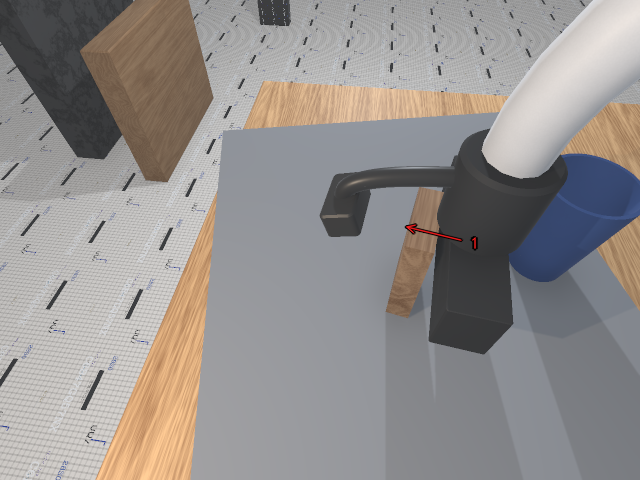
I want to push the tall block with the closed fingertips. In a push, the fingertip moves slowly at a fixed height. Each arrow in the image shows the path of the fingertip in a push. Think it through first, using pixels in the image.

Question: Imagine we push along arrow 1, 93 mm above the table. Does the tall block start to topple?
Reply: Center of mass: [413, 256]
Path: [461, 240] to [406, 227]
The push is 93 mm up, and the edge of the base is 11 mm past the center of mass.
Tipping takes table friction over about 0.1, and most tables have more.
Answer: Yes
